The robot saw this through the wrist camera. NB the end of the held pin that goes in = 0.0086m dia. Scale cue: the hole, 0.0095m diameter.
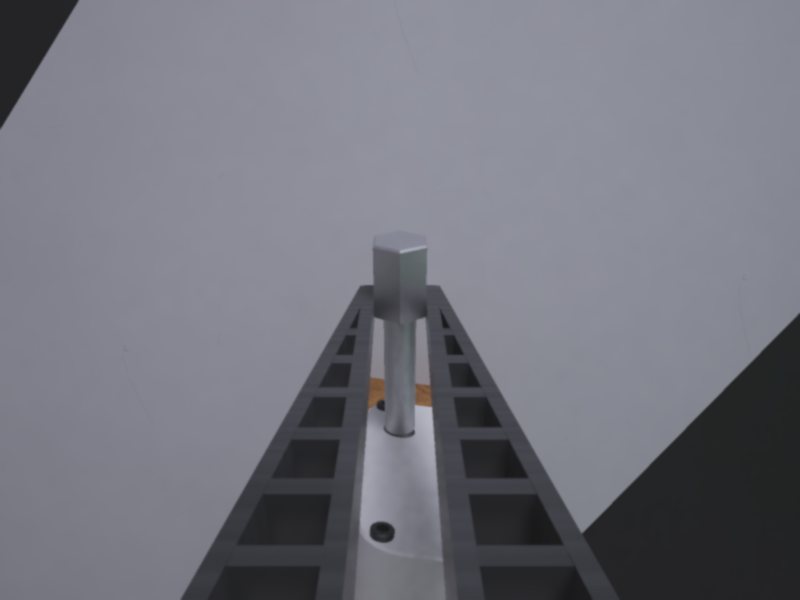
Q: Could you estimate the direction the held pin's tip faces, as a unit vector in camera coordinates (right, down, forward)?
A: [0.00, 0.90, 0.44]

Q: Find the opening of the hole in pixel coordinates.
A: (399, 430)

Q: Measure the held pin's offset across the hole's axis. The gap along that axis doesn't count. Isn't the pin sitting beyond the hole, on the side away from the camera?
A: No

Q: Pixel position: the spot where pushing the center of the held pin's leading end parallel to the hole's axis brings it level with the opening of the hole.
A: (399, 431)

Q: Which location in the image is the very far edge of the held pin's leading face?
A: (400, 422)

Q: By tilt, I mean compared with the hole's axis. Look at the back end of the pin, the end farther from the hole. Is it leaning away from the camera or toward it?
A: Toward it

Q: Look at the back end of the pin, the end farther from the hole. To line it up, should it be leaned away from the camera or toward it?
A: Away

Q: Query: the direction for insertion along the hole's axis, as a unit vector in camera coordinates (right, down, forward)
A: [-0.14, 0.96, 0.25]

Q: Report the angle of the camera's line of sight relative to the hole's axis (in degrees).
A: 64 deg

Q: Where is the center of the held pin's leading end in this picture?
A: (400, 428)

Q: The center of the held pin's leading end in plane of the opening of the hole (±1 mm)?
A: Yes

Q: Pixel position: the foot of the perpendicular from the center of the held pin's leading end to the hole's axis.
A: (399, 427)

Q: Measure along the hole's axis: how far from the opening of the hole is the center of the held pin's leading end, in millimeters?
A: 1 mm

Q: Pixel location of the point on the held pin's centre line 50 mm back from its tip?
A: (400, 270)
